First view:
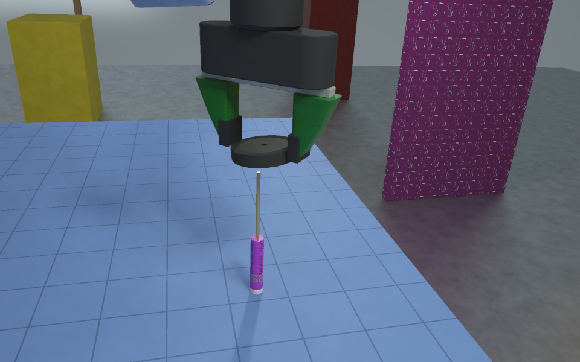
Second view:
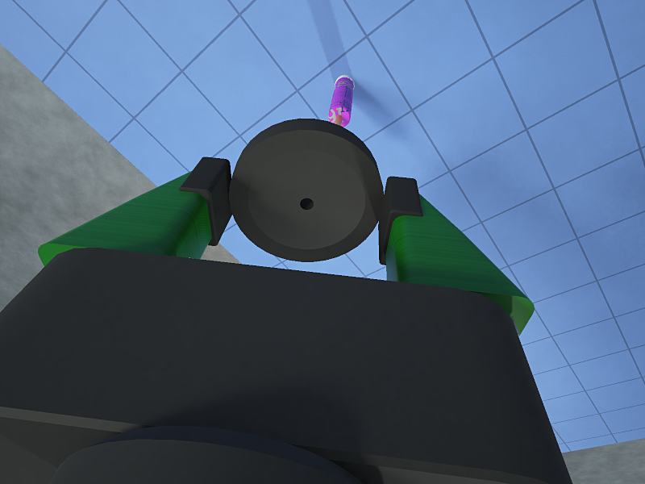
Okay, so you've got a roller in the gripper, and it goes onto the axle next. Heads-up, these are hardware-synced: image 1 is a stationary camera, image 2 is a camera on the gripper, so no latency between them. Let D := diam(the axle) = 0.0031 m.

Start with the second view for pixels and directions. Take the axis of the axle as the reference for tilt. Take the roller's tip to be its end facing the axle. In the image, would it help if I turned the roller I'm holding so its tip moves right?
Yes
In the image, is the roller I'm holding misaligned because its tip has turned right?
No
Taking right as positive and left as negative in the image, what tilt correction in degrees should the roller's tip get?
6°
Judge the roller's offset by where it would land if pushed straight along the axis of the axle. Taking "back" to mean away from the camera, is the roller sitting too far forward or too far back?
too far forward
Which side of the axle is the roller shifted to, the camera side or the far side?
The camera side, 1 mm.
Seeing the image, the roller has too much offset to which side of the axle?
The left
